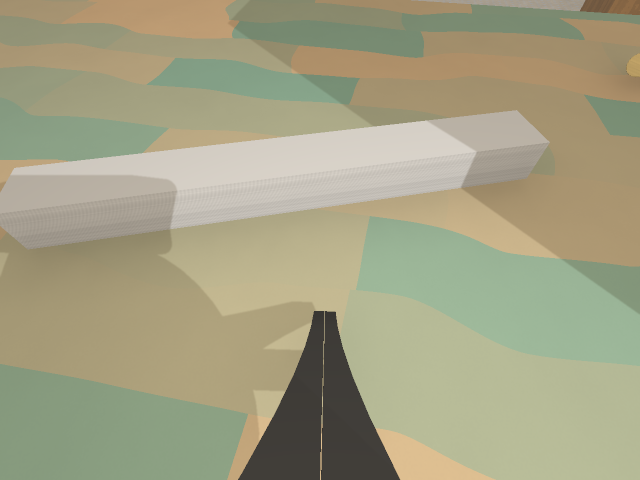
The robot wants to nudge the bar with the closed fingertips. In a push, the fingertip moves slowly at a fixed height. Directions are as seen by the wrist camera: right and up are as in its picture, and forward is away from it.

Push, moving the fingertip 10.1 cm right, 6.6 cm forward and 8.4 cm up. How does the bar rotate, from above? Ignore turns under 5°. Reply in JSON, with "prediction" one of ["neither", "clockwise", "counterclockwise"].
{"prediction": "counterclockwise"}
